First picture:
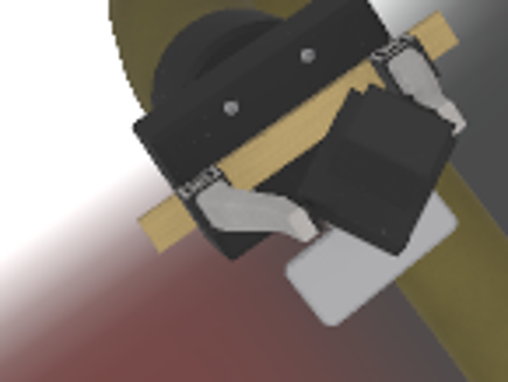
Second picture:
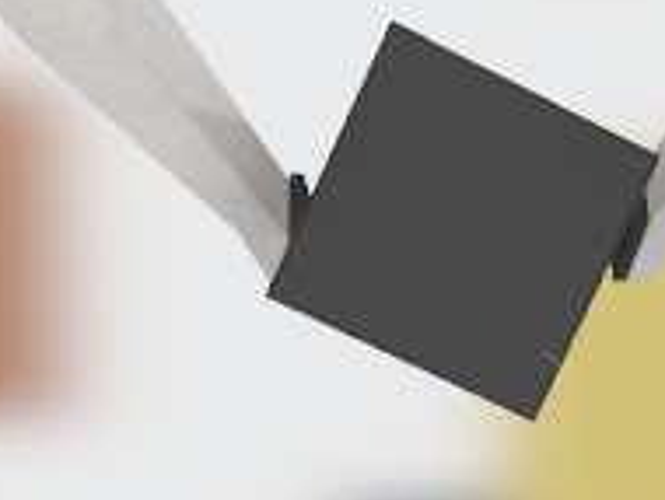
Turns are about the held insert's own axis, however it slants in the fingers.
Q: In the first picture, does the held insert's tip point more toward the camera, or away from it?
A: toward
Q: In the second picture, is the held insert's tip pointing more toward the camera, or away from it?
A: away
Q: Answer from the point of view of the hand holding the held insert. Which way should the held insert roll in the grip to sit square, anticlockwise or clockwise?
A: anticlockwise
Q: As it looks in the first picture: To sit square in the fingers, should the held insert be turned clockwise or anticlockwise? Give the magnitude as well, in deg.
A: 28° clockwise
